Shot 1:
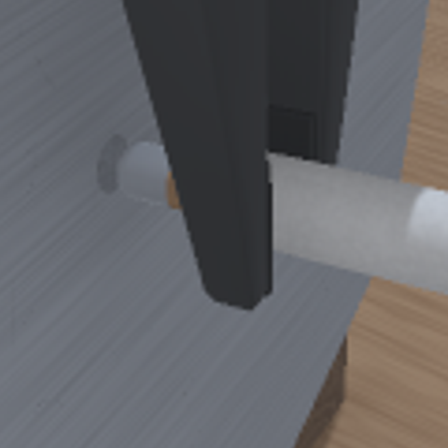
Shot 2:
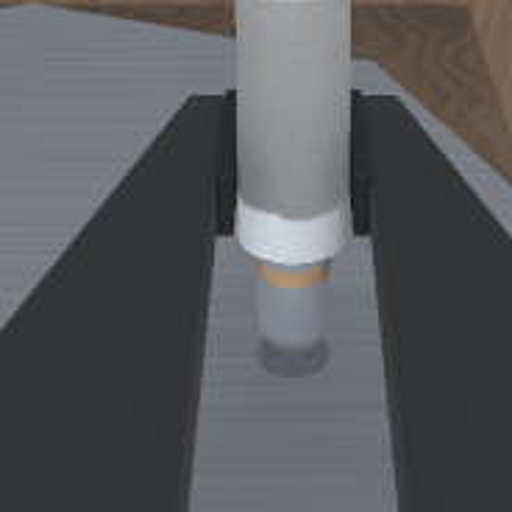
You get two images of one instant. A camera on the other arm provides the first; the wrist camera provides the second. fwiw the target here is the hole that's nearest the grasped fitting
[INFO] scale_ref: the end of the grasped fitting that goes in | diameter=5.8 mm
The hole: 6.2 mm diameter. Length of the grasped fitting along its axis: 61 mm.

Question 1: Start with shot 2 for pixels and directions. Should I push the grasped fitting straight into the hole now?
Yes. It's lined up and straight, so push it straight in.
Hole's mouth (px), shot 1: (113, 164)
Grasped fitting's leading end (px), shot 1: (128, 167)
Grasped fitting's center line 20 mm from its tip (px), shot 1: (309, 210)
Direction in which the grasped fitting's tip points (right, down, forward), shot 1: [-0.85, -0.23, 0.47]
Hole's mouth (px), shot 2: (293, 353)
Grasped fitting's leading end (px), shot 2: (293, 333)
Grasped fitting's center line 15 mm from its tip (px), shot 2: (293, 167)
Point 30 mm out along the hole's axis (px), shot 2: (293, 13)
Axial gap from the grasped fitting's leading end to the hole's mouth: 1.9 mm
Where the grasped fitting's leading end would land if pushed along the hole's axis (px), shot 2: (293, 353)
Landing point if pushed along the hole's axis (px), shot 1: (113, 164)
